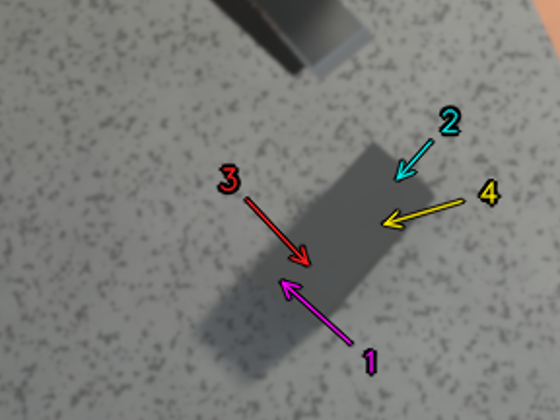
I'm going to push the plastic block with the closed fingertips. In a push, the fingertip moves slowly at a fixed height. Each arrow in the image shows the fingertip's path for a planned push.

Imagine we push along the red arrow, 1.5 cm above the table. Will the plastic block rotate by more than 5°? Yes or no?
Yes
